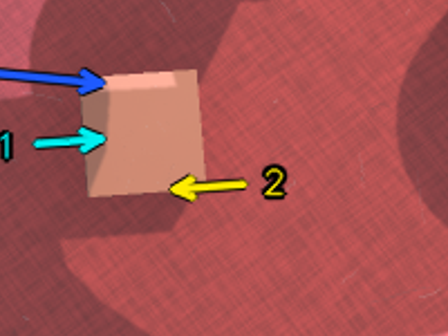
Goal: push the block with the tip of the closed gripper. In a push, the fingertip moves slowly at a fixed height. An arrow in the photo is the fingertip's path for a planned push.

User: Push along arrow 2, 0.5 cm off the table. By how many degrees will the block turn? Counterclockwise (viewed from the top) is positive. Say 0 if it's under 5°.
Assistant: -28
